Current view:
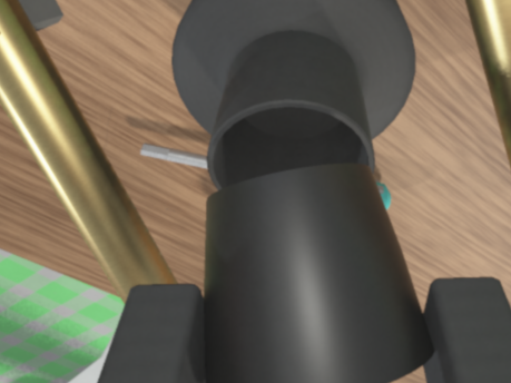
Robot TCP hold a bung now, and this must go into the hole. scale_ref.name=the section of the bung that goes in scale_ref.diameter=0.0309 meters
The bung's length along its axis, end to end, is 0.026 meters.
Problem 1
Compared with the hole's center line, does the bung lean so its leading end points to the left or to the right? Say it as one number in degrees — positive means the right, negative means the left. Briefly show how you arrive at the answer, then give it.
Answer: Leading end at [290, 186]
20 mm back along its center line: [313, 319]
If it were straight, that would be at [286, 305]
The difference has a component of 30.0 px to the right
At about 7.15 px/mm, that's 30.0 / 7.15 = 4.2 mm
Its rear end leans asin(4.2 / 20) = 12° that way, so its leading end points to the left
So: -12

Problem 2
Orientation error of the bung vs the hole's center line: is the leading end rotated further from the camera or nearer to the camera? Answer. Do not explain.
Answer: nearer

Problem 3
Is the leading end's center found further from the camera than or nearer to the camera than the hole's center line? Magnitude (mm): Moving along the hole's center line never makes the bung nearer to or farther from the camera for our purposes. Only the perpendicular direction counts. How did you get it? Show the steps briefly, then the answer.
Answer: Leading end at [290, 186], hole at [291, 168]
Gap along the axis ≈ 11.6 mm
Pushed straight in, it lands at [292, 140]
Its miss has a component of 28.5 px nearer to the camera
Scale that way ≈ 3.74 px/mm
Offset = 28.5 / 3.74 = 7.6 mm
So: 7.6 mm nearer

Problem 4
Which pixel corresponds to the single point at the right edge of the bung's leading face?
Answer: [369, 171]

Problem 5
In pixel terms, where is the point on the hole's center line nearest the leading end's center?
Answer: [289, 216]
